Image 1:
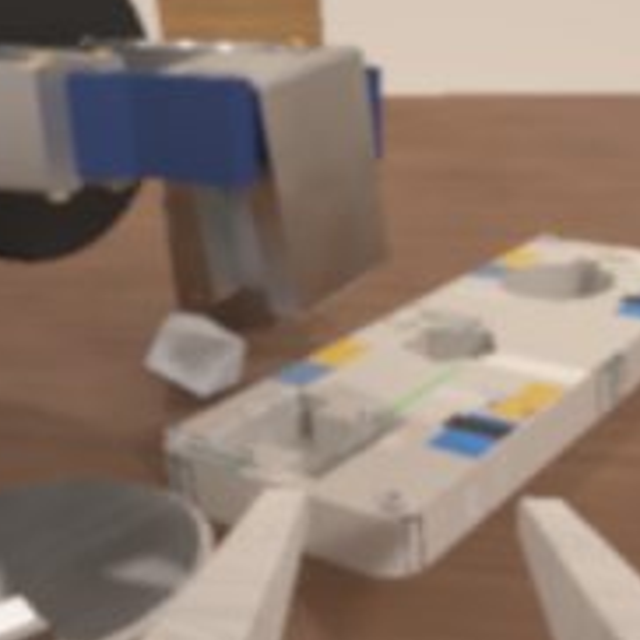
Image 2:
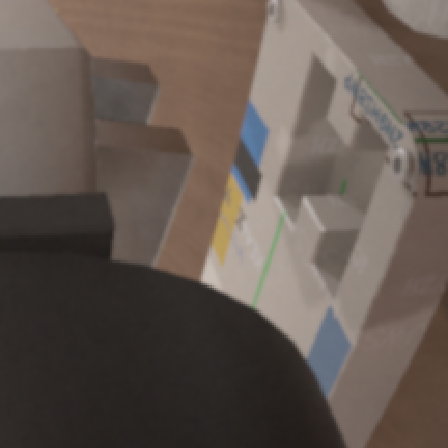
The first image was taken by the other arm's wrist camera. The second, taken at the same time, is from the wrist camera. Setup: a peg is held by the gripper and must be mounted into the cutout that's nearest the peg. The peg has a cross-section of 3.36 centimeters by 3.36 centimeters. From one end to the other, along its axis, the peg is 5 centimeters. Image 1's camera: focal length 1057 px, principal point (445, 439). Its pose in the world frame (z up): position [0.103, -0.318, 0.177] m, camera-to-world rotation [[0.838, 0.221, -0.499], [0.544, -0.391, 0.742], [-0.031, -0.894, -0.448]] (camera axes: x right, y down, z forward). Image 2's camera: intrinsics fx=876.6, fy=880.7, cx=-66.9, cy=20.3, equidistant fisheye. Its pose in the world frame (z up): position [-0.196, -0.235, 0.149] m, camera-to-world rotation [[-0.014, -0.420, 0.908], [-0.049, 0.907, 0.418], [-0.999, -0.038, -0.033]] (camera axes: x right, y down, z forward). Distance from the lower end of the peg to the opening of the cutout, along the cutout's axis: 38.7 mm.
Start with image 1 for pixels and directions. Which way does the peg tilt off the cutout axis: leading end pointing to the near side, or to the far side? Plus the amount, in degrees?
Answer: Far side, 4 deg
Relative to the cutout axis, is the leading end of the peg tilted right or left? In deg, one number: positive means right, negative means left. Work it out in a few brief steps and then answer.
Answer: Leading end at (291, 281)
50 mm back along its center line: (251, 61)
If it were straight, that would be at (269, 56)
The difference has a component of 18.4 px left
At about 4.77 px/mm, that's 18.4 / 4.77 = 3.9 mm
Its rear end leans asin(3.9 / 50) = 4° that way, so its leading end points right
Answer: 4
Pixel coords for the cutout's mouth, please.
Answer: (307, 430)
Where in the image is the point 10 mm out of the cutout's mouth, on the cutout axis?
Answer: (303, 393)
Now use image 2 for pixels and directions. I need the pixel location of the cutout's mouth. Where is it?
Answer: (324, 175)
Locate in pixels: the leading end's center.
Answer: (150, 179)
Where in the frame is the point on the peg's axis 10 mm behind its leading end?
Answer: (102, 175)
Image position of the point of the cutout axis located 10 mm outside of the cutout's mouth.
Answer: (282, 175)
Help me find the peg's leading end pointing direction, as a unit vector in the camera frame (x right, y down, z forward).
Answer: [0.99, 0.14, 0.08]
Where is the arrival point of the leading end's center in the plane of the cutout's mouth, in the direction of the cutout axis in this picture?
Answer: (324, 178)
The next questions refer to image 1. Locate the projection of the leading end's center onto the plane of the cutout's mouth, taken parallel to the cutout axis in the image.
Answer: (306, 429)
